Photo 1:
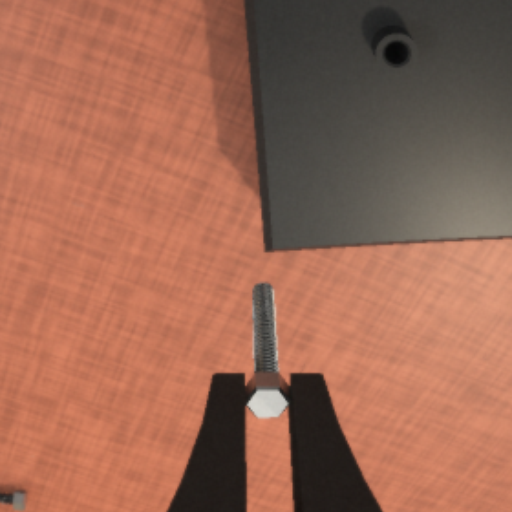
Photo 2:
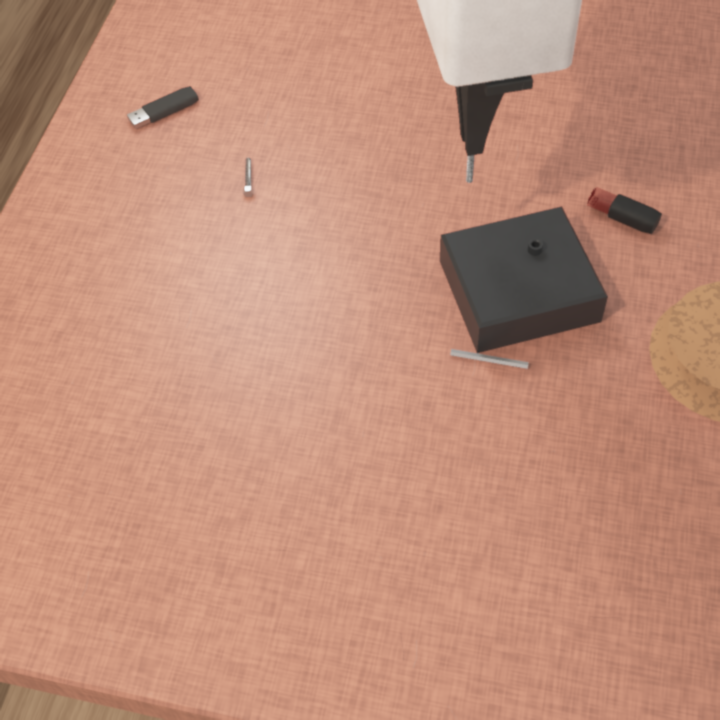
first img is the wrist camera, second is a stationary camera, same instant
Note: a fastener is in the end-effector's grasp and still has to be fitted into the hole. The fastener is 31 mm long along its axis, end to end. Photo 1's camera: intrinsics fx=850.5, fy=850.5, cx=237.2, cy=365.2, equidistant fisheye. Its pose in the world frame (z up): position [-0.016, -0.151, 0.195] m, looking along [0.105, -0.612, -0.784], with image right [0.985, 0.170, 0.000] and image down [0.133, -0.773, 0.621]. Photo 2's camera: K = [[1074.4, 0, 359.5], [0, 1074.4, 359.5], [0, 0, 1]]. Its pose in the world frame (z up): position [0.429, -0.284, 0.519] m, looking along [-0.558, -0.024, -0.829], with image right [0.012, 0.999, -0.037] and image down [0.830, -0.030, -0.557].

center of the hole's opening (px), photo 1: [396, 53]
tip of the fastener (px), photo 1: [262, 290]
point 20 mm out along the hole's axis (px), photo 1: [415, 87]
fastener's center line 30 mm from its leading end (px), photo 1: [267, 398]
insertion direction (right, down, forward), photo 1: [0.00, -0.62, 0.78]
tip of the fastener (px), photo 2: [469, 180]
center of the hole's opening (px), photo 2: [535, 243]
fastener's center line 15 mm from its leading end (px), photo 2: [470, 162]
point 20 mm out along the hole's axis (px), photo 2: [539, 221]
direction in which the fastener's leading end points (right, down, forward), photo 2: [0.04, 0.56, 0.83]
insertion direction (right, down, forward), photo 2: [0.04, 0.56, 0.83]
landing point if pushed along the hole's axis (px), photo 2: [466, 219]
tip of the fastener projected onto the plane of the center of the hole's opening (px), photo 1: [259, 205]
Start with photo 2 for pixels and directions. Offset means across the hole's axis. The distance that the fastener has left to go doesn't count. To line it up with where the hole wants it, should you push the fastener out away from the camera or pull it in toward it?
Pull in
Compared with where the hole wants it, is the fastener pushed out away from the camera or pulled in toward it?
Pushed out
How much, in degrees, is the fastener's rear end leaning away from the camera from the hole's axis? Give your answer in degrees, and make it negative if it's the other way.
0
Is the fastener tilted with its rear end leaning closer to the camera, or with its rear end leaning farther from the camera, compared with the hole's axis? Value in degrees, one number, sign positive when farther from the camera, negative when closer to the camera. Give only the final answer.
0
